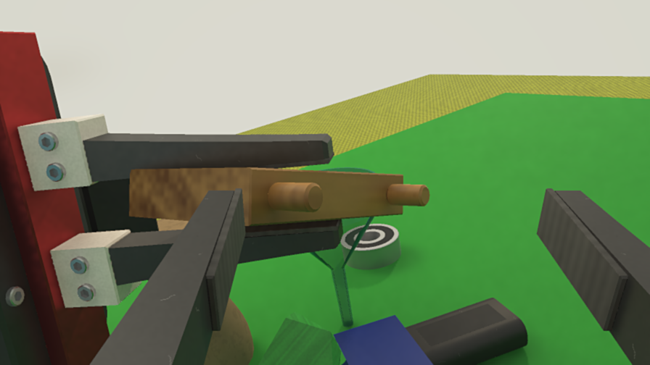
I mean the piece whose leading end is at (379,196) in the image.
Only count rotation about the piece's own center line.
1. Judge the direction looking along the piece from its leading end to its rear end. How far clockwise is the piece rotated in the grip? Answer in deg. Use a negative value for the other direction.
16
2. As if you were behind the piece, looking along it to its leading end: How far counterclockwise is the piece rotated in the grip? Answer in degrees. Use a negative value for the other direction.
16
